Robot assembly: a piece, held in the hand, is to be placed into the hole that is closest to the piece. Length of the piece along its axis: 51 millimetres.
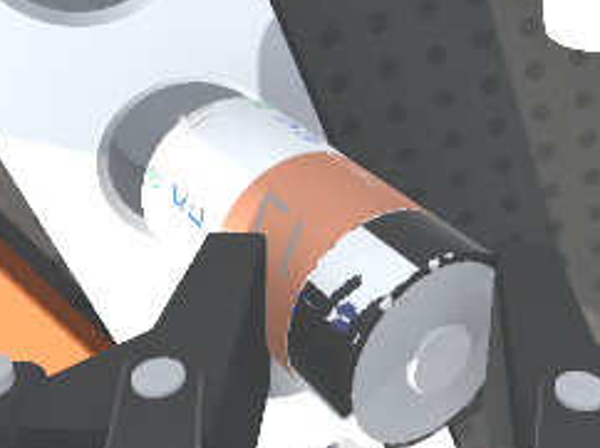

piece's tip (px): [222, 177]
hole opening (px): [195, 162]
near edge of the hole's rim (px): [178, 88]
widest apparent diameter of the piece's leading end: 174 px
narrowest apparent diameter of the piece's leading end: 133 px
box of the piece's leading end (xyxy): [141, 97, 295, 254]
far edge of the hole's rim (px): [210, 231]
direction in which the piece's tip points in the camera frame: [-0.62, -0.35, 0.70]

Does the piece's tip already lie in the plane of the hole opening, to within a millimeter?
no
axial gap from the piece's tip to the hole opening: 1.10 cm
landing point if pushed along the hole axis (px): [214, 144]

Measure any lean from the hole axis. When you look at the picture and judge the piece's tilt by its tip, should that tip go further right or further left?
The tip should go further right.

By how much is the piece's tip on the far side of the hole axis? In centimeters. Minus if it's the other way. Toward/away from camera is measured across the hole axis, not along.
-0.25

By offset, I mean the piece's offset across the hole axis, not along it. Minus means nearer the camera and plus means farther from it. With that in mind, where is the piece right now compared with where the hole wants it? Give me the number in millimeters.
-2.5 mm

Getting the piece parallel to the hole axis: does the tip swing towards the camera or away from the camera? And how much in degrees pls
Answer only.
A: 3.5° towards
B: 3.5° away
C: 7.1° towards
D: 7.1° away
B
